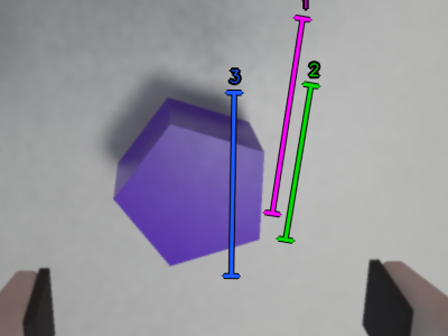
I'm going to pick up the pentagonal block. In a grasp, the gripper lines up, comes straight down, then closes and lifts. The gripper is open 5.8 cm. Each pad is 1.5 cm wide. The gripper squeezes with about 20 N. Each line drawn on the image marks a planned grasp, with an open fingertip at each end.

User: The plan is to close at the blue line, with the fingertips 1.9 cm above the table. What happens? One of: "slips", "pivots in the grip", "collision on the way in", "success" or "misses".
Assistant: success
